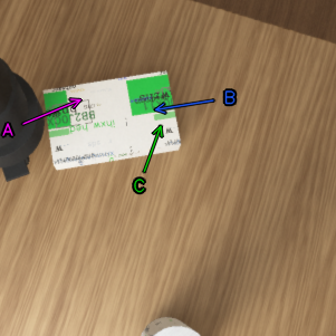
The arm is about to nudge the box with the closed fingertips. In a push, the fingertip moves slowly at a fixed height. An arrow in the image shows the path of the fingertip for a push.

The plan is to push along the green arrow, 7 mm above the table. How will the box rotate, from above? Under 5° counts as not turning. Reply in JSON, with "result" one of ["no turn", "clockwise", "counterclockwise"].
{"result": "counterclockwise"}
